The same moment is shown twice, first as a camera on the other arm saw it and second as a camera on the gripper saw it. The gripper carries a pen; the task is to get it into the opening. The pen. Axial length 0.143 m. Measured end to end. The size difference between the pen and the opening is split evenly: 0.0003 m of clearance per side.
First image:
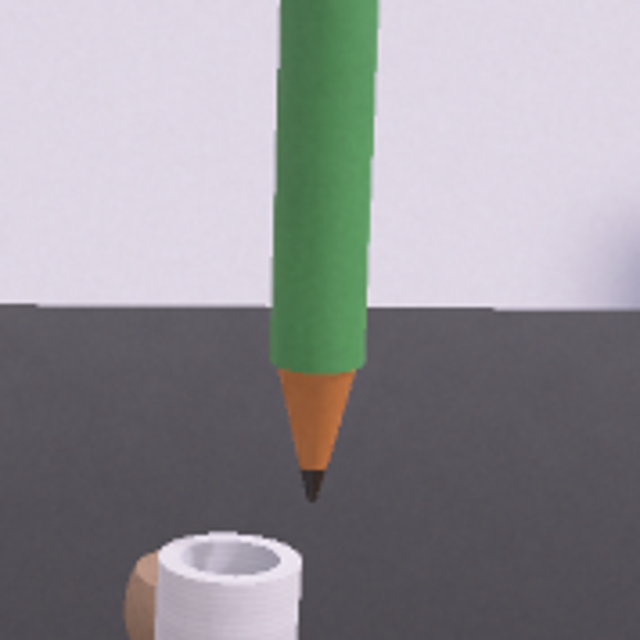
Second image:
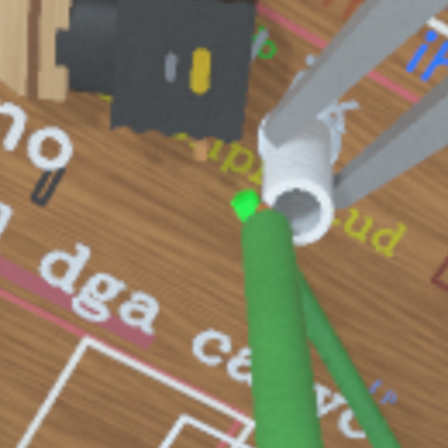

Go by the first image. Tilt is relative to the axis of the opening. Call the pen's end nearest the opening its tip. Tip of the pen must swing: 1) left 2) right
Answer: 1
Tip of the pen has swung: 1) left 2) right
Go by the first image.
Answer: 2
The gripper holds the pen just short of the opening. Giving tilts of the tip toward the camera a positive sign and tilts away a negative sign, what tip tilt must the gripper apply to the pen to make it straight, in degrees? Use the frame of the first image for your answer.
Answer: +4°
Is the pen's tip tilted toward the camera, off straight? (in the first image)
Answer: No.
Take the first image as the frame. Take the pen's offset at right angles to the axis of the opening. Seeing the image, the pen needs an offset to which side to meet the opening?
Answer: The left
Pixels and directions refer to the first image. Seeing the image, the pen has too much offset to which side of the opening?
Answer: The right
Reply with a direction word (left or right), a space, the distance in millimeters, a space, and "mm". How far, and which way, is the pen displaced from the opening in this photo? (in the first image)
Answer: right 6.0 mm
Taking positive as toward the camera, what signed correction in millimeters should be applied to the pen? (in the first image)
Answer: +1.0 mm
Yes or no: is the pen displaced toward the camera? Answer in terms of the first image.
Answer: No
